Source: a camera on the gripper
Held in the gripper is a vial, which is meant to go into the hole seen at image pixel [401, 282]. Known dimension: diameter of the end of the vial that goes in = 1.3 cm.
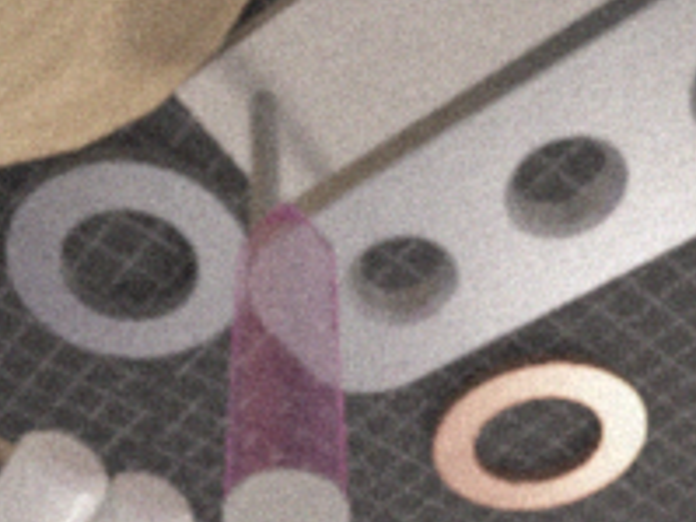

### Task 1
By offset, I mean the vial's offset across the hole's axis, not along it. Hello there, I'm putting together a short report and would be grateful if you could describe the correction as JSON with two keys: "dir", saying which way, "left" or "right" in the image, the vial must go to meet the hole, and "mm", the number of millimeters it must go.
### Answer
{"dir": "right", "mm": 15.4}
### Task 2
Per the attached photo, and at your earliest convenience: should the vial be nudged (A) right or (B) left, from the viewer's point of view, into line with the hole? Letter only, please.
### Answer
A
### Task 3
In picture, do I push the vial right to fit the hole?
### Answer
Yes
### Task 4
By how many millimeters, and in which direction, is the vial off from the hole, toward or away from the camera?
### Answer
16.1 mm toward the camera
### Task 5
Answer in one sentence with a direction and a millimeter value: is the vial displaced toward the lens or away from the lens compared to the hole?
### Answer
It is displaced 16.1 mm toward the lens.
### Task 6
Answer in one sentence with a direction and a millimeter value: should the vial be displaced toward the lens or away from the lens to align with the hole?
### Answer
It should be displaced 16.1 mm away from the lens.
